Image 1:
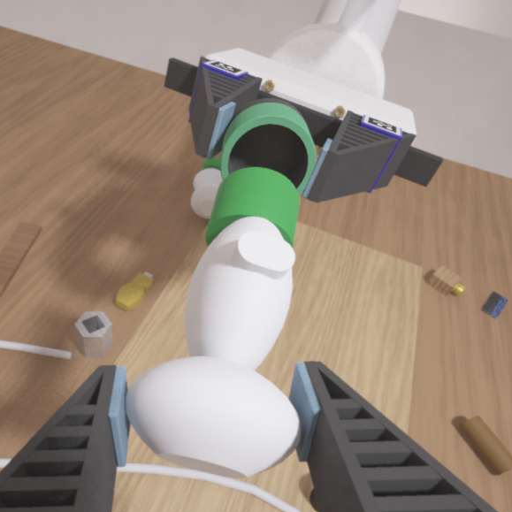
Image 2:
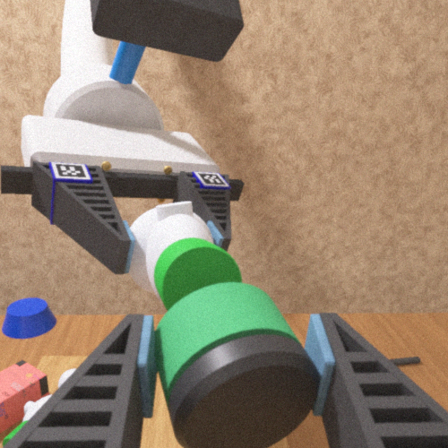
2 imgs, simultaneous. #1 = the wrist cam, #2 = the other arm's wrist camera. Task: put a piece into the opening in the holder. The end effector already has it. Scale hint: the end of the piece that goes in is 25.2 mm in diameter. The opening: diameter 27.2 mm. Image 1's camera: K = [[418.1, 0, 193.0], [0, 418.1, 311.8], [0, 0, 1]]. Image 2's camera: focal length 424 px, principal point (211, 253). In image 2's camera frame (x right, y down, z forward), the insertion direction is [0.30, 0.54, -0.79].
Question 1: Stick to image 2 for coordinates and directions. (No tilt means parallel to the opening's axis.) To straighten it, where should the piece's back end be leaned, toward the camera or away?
It should be leaned toward the camera.
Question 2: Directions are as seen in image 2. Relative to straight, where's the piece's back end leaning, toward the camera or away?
It's leaning away from the camera.
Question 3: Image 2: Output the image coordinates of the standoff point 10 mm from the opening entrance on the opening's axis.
(205, 308)
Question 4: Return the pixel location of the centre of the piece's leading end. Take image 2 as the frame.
(202, 287)
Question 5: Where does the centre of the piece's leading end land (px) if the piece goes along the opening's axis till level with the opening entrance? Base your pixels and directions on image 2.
(227, 339)
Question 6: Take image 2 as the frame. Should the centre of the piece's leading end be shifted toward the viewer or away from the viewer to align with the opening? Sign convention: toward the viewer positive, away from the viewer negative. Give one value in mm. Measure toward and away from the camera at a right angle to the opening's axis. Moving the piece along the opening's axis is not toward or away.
3.4
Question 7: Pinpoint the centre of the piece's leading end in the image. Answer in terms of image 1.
(258, 197)
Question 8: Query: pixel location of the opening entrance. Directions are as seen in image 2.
(216, 334)
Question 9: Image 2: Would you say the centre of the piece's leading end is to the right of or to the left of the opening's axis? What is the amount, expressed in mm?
Right, 1.9 mm
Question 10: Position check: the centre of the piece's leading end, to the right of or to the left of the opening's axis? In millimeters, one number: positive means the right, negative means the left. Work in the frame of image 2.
1.9
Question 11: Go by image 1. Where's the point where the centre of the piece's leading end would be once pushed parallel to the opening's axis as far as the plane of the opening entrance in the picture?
(256, 170)
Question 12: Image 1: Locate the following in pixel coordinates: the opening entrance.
(267, 165)
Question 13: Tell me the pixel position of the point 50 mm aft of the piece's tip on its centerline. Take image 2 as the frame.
(176, 258)
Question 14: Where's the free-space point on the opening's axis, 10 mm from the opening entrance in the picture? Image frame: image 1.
(268, 177)
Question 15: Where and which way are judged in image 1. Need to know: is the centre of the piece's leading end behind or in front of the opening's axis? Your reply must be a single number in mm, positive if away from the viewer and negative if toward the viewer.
1.2
